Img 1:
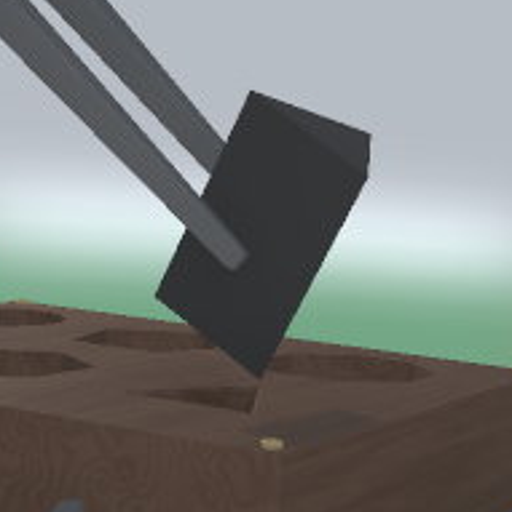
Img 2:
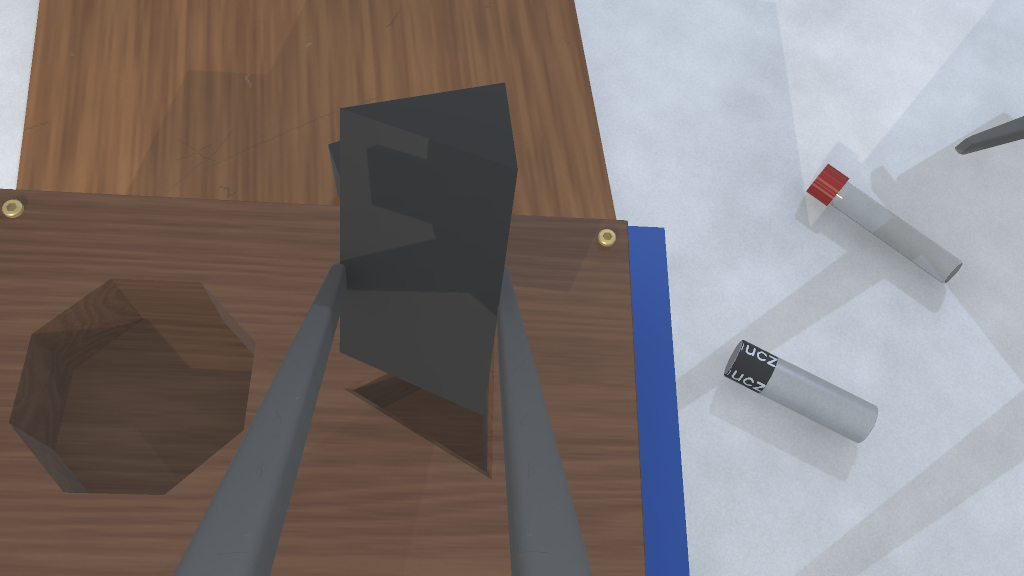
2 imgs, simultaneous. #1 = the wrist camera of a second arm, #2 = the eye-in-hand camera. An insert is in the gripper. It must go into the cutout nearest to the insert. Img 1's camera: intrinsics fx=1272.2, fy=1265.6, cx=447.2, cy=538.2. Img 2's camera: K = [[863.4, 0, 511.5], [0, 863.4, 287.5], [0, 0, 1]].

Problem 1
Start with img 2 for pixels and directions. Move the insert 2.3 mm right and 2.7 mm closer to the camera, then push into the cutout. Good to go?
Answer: No. Tilt the insert's upper end 2 degrees left and 29 degrees closer to the camera, pivoting on its leading end. Then make that move, and slide it straight in.
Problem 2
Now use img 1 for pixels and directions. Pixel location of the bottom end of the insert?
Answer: [229, 332]
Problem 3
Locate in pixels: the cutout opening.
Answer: [212, 396]
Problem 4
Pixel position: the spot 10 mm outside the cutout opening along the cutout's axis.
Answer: [213, 354]
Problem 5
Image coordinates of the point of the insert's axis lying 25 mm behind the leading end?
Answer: [275, 242]
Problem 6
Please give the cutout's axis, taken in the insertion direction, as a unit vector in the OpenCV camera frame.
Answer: [-0.07, 0.96, 0.28]
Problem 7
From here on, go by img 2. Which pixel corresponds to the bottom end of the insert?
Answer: [434, 356]
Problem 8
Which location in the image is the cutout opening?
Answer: [443, 392]
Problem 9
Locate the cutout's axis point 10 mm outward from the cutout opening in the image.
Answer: [444, 377]
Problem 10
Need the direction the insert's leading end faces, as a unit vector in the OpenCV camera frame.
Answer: [-0.12, 0.80, 0.59]
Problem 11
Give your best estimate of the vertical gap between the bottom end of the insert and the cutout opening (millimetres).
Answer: 15.3
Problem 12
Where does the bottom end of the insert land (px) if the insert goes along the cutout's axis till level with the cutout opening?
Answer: [433, 379]
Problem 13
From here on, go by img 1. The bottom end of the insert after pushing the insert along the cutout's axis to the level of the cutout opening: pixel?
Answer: [228, 396]
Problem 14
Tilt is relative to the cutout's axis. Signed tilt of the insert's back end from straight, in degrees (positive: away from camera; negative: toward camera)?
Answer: -19°
